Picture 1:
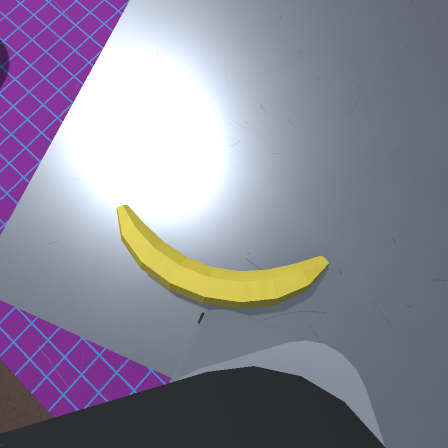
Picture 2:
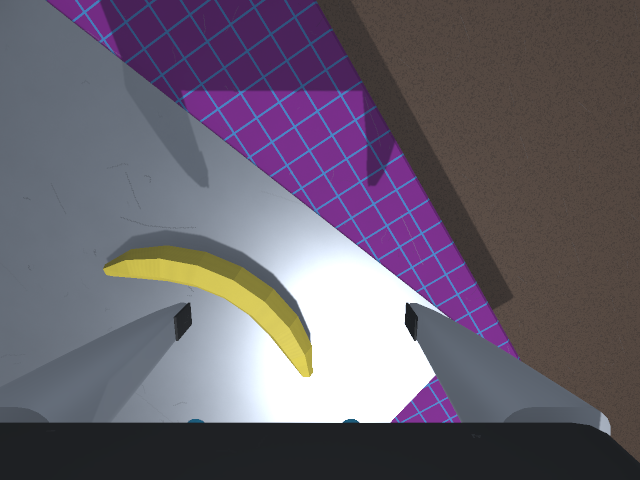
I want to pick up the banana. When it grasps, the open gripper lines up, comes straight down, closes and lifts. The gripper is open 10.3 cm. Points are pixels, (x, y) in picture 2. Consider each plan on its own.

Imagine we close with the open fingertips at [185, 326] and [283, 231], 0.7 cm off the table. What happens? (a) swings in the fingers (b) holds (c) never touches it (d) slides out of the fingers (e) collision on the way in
b

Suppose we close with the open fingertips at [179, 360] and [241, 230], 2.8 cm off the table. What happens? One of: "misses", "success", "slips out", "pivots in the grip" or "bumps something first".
misses

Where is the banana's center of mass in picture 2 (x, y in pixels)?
[227, 293]

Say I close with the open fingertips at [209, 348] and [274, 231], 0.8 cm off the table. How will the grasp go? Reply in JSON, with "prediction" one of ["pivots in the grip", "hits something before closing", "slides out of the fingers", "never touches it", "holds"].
{"prediction": "holds"}

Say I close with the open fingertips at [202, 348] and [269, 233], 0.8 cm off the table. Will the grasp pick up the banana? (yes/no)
yes
